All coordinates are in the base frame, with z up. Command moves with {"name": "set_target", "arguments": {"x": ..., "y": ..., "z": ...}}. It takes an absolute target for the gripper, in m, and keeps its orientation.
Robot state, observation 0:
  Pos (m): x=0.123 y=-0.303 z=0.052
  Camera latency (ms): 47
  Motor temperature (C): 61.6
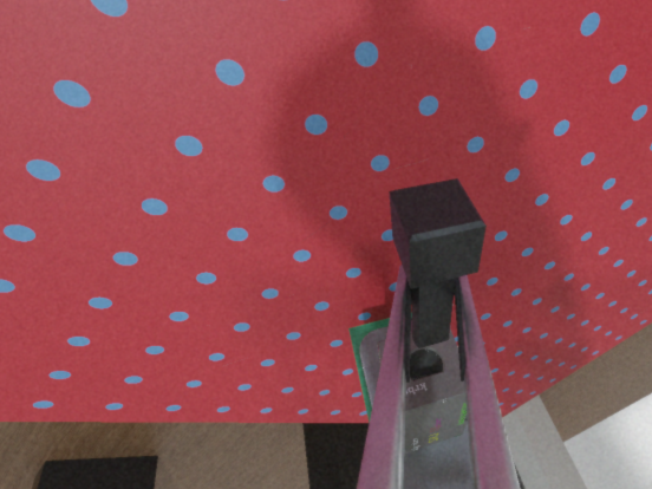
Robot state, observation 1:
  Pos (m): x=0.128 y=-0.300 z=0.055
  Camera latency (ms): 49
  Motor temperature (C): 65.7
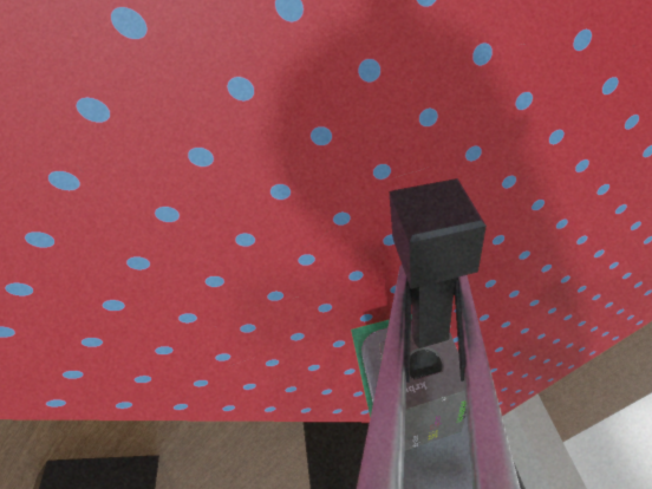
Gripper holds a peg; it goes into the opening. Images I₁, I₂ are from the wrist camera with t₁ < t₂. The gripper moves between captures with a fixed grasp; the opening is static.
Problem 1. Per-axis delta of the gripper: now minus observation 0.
x=0.005 y=0.003 z=0.003
